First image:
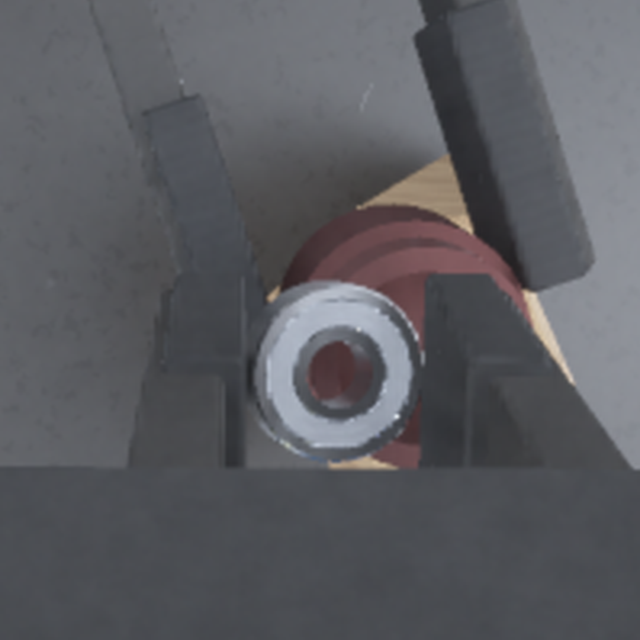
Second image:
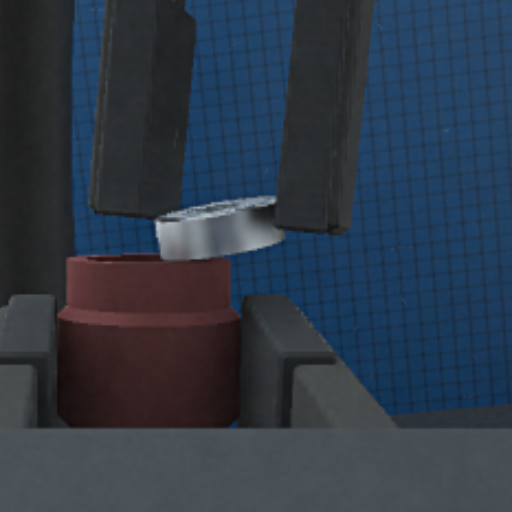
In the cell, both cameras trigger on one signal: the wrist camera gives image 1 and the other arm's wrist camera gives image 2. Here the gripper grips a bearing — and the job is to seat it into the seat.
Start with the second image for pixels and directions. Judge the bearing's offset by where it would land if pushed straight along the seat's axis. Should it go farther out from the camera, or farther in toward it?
Farther out from the camera, 2.1 mm.
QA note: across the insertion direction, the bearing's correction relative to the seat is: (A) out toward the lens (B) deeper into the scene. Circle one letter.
B
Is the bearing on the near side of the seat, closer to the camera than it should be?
Yes
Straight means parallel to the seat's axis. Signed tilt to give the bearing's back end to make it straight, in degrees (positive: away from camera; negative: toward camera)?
+4°
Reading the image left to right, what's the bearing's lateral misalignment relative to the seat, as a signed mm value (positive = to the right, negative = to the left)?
+10.4 mm
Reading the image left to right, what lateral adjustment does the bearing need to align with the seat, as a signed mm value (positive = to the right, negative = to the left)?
-10.4 mm
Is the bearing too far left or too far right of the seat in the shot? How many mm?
Right, 10.4 mm
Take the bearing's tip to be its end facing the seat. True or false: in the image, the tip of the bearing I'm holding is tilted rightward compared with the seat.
True
